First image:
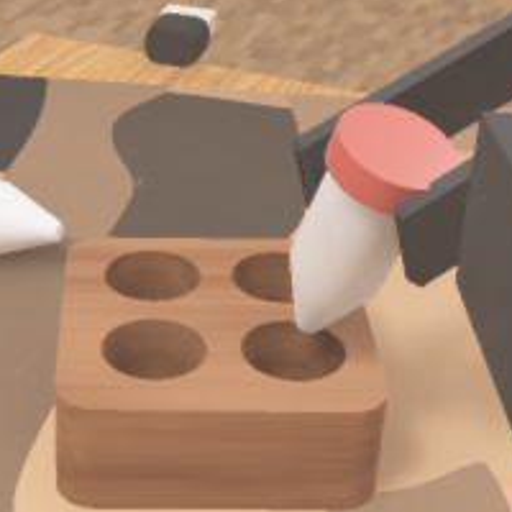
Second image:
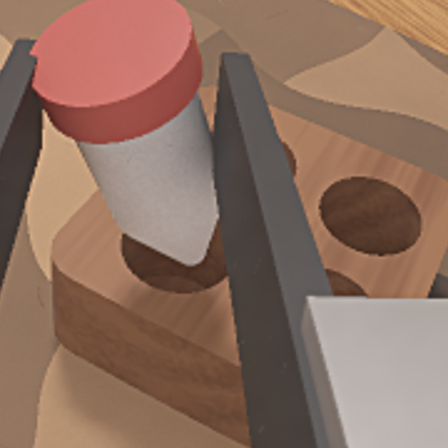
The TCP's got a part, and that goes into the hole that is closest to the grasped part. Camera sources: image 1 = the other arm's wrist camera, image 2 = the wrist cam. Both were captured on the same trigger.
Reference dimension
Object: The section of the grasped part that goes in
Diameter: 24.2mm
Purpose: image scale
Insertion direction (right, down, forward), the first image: [-0.03, 0.89, 0.46]
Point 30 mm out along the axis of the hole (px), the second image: [192, 152]
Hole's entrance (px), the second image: [179, 247]
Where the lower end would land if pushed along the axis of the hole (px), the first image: [305, 338]
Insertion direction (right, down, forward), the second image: [-0.05, 0.77, 0.63]
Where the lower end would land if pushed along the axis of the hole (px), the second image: [190, 266]

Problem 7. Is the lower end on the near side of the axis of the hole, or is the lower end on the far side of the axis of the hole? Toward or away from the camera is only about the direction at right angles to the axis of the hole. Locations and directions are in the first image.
Far side

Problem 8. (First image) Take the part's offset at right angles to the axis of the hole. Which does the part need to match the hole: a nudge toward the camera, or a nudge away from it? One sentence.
It needs a nudge toward the camera.
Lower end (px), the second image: [192, 254]

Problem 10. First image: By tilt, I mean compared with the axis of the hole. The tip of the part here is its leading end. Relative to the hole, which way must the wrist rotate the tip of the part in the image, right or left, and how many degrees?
Right, 16 degrees

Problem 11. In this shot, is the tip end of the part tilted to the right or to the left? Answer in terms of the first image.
It's tilted to the left.
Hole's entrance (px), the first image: [293, 349]
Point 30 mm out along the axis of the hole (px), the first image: [302, 248]
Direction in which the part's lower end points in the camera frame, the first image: [-0.27, 0.72, 0.64]

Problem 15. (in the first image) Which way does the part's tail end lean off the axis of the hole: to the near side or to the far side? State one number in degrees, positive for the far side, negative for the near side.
-12

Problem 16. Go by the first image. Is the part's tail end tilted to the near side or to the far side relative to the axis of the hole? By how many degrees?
Near side, 12 degrees
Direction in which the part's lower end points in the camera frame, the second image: [0.29, 0.70, 0.66]
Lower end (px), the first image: [306, 324]
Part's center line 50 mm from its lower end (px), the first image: [378, 184]

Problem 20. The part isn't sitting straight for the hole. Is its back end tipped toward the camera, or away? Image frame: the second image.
Toward

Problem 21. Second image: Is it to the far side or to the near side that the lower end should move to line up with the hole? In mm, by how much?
Far side, 5.4 mm
